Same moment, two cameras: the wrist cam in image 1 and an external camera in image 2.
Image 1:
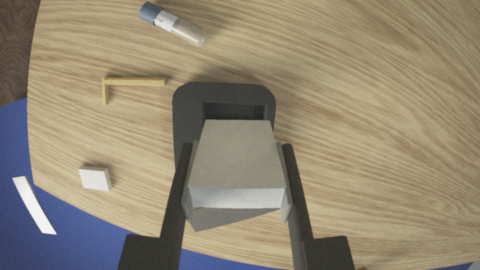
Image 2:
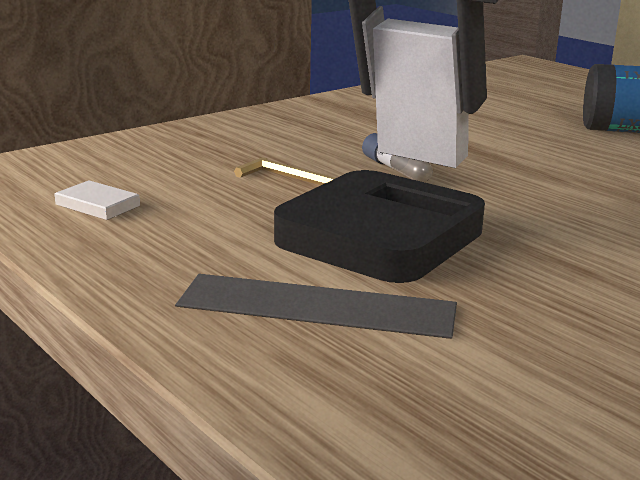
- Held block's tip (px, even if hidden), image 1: (237, 128)
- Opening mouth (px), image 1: (234, 115)
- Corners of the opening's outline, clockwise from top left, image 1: (204, 102), (265, 105), (263, 128), (204, 125)
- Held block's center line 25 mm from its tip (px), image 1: (237, 152)
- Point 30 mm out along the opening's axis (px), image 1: (233, 129)
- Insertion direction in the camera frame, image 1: [0.00, -0.33, 0.94]
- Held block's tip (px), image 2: (422, 154)
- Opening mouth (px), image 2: (417, 198)
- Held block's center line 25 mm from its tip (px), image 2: (421, 102)
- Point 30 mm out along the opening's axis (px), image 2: (421, 134)
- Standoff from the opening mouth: 22 mm
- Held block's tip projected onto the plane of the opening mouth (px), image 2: (419, 201)
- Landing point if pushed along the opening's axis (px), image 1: (237, 119)

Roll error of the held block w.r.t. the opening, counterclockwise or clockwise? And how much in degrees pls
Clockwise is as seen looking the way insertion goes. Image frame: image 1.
Counterclockwise, 3 degrees

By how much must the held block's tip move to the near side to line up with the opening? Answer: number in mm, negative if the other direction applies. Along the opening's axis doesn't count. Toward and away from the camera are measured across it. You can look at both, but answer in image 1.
2

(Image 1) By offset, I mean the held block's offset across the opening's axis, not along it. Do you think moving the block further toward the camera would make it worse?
No

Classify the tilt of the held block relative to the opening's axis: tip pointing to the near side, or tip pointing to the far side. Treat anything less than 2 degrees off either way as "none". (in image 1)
Near side

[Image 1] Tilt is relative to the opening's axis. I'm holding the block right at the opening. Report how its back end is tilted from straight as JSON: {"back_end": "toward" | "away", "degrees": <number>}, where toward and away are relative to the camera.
{"back_end": "away", "degrees": 10}

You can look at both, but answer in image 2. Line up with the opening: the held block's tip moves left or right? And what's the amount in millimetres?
Left, 1 mm
